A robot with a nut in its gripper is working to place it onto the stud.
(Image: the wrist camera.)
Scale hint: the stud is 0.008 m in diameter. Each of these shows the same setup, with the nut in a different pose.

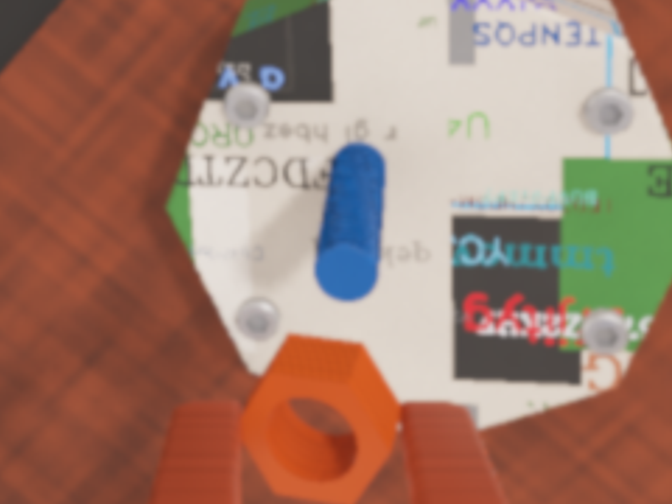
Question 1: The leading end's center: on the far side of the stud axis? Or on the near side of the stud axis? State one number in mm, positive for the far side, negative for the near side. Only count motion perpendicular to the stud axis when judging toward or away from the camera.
-4.6
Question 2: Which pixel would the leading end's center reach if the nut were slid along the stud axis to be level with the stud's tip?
[347, 240]

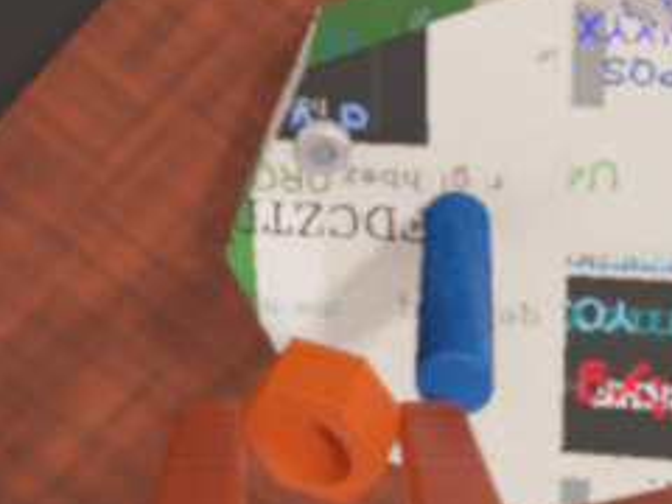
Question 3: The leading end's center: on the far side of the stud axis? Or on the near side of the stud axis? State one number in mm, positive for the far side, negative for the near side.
+0.7
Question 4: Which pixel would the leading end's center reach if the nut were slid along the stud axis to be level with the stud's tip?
[336, 376]

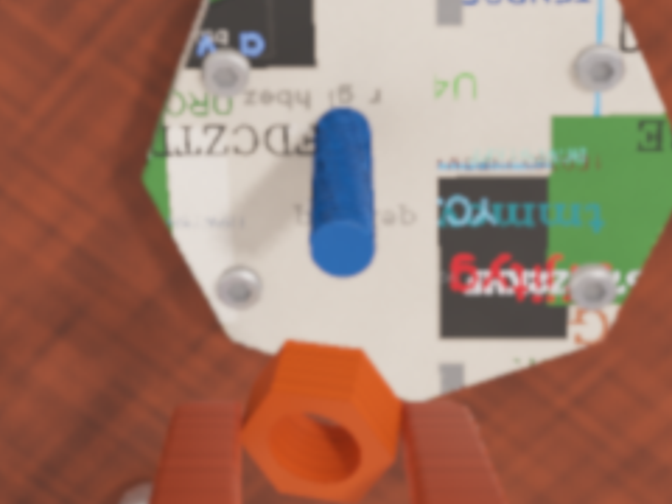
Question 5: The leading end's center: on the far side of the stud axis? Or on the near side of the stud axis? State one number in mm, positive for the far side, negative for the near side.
-0.7
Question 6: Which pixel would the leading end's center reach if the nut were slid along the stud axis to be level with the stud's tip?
[331, 245]
